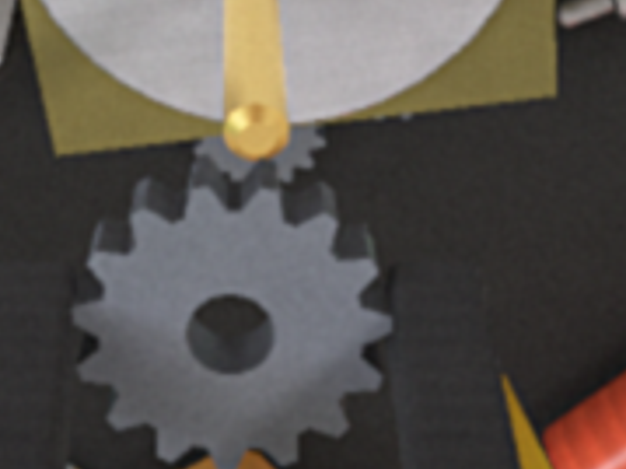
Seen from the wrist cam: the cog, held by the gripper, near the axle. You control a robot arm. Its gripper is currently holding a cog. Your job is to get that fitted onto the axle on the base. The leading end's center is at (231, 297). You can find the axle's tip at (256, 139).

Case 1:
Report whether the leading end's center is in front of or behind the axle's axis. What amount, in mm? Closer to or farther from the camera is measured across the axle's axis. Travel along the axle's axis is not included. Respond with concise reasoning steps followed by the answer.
Leading end at (231, 297), axle at (256, 139)
Gap along the axis ≈ 37.6 mm
Pushed straight on, it lands at (229, 103)
Its miss has a component of 37.3 px toward the viewer
Scale that way ≈ 7.7 px/mm
Offset = 37.3 / 7.7 = 4.8 mm
Final answer: 4.8 mm in front

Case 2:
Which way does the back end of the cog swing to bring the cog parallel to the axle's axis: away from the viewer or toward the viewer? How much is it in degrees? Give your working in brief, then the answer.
If it were straight, the cog would be seen about 36° from end-on
It's seen about 25° from end-on
Its back end leans 36 - 25 = 11° toward the viewer, so its leading end points away from the viewer
Final answer: 11 deg away
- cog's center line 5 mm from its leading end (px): (230, 322)
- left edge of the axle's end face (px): (238, 140)
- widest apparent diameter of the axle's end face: 38 px
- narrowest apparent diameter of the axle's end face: 33 px
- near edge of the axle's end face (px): (256, 123)
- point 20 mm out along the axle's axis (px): (260, 235)
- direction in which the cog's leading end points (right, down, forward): [0.03, -0.37, 0.93]
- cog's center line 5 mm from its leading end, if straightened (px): (231, 331)
